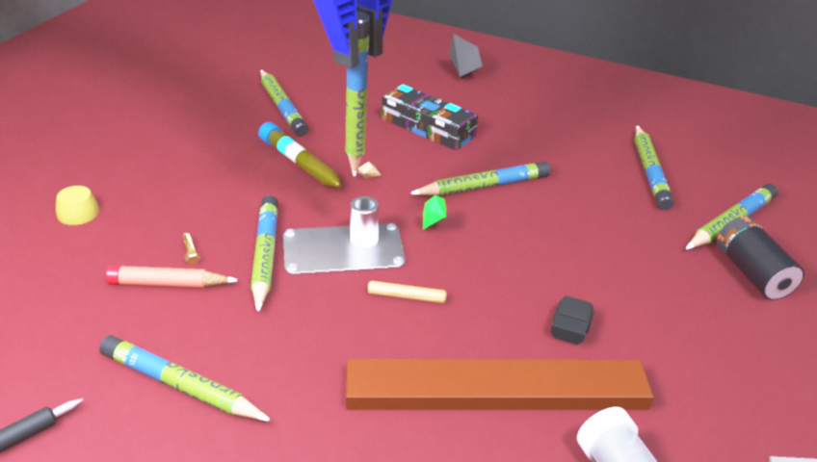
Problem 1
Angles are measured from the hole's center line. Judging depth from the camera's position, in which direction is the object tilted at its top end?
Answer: Toward the camera's position
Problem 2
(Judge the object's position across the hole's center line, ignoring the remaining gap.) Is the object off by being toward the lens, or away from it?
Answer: Toward the lens, 2.8 mm.
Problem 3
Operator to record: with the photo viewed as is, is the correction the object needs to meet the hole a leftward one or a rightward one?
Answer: Rightward
